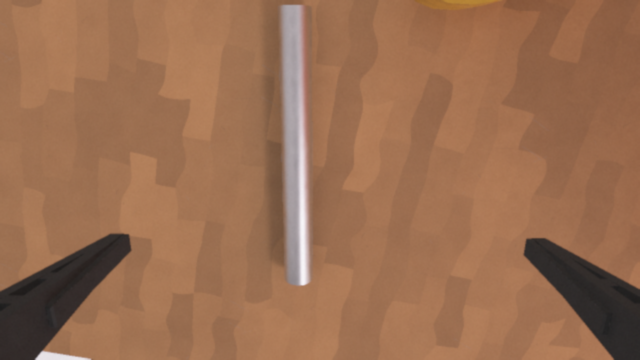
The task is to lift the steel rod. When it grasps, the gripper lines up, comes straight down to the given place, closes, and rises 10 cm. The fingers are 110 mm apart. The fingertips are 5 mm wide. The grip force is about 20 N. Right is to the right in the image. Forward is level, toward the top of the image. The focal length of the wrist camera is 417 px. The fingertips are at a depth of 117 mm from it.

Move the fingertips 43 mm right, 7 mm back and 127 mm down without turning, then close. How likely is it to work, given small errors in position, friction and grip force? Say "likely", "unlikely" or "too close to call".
unlikely

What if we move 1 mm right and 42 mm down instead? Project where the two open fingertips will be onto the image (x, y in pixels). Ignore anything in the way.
(183, 192) and (475, 195)

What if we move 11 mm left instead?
(91, 243) and (482, 247)
